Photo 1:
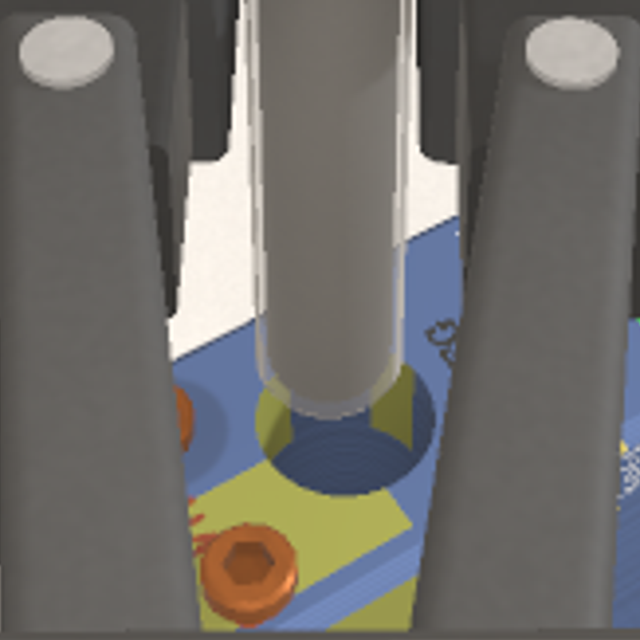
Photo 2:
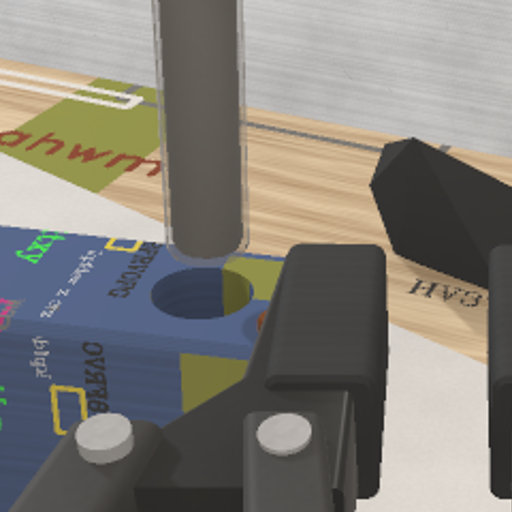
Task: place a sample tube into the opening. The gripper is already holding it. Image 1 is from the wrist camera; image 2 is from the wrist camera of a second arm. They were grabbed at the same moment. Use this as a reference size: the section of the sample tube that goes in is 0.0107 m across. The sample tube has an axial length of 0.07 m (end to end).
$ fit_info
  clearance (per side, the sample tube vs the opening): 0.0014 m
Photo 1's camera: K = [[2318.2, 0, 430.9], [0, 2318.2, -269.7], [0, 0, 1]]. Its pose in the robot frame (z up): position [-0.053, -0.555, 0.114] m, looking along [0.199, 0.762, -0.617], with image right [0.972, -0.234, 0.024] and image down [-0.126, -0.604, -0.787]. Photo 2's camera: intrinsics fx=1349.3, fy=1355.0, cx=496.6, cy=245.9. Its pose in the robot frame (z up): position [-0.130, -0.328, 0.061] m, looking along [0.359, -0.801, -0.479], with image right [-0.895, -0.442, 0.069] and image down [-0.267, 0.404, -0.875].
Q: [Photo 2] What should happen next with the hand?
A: It's lined up and straight, so push it straight in.
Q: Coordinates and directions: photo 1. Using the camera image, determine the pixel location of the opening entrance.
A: [345, 417]
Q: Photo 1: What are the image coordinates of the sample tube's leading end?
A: [329, 362]
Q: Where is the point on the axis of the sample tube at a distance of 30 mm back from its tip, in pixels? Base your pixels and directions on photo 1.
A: [329, 76]
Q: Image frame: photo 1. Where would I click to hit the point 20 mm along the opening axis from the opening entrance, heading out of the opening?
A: [345, 244]
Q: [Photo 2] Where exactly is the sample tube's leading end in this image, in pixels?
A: [208, 248]
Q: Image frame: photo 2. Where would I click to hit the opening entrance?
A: [202, 292]
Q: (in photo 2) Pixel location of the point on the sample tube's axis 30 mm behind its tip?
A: [198, 29]
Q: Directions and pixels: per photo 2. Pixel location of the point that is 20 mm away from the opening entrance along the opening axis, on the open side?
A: [196, 156]
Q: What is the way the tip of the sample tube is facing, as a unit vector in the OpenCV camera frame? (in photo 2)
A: [-0.07, 0.87, 0.48]
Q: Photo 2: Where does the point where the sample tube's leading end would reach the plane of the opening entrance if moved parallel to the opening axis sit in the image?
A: [210, 295]
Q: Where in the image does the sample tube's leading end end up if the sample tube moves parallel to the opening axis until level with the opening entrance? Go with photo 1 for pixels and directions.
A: [329, 420]
